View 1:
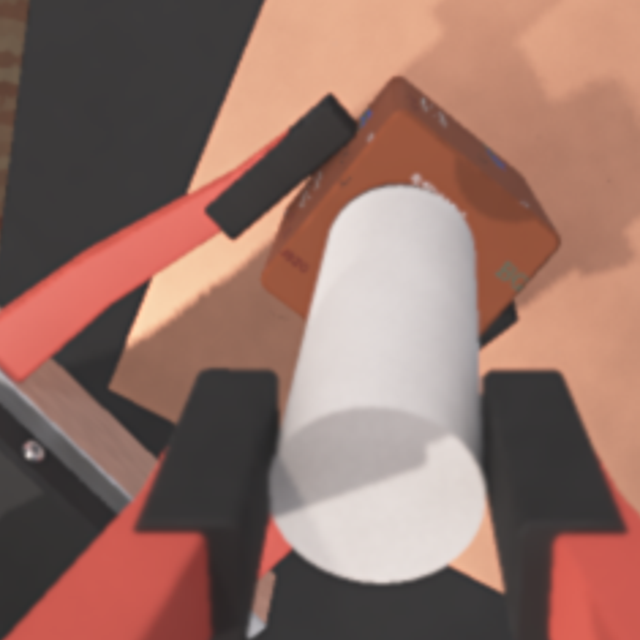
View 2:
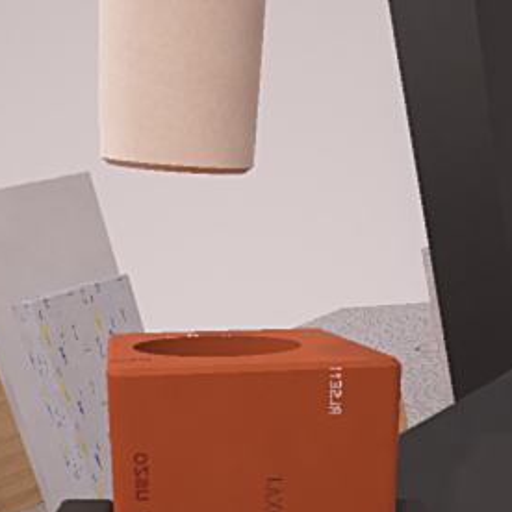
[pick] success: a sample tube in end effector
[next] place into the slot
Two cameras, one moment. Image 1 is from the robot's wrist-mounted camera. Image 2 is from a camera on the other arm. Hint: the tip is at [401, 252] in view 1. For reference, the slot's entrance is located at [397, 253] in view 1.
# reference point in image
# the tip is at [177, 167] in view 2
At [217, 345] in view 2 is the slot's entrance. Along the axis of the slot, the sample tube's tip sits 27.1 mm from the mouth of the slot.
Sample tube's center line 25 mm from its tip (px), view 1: [393, 326]
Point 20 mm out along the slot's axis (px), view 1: [399, 285]
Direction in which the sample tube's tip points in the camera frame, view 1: [0.07, -0.44, 0.90]
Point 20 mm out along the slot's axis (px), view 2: [214, 213]
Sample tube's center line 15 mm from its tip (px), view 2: [181, 60]
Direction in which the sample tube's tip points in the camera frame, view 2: [-0.07, 0.91, 0.40]
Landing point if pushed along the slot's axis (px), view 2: [182, 341]
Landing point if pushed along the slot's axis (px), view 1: [398, 212]

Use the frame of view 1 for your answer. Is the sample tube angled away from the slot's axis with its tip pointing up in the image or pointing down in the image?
Up

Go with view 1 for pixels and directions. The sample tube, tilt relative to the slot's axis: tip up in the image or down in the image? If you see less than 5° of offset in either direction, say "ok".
Up

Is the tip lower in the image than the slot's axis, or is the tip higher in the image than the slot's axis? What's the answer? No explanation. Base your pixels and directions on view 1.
Higher

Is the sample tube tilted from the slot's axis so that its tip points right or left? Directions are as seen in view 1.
Right
